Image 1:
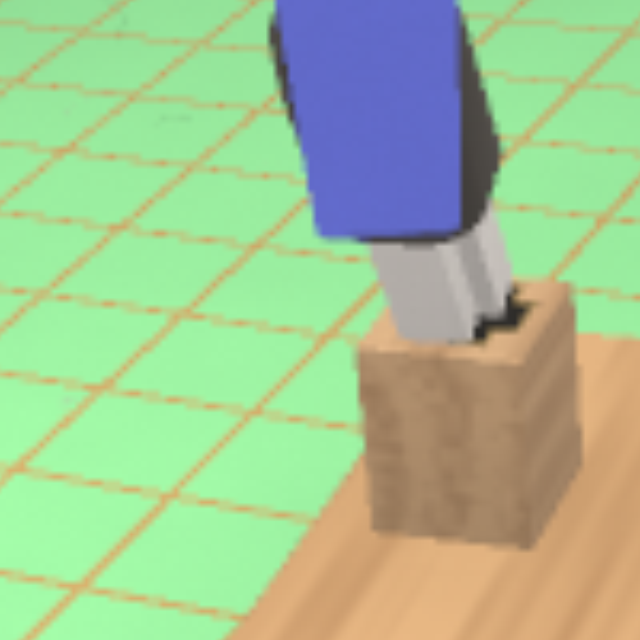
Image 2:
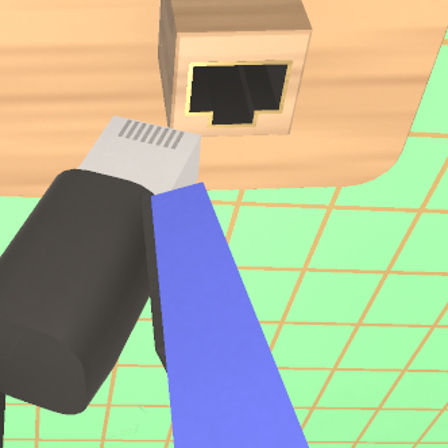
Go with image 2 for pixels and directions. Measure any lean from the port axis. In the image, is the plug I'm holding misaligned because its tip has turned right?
Yes

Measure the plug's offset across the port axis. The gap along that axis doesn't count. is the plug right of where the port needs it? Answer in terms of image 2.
no

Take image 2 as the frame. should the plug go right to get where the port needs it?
yes

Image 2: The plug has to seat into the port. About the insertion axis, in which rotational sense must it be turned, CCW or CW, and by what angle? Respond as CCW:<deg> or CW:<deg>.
CW:2

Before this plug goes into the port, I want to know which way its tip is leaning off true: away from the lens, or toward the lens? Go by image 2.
Away from the lens

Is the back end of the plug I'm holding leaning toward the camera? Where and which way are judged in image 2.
Yes.

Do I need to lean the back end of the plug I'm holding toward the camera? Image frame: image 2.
No.
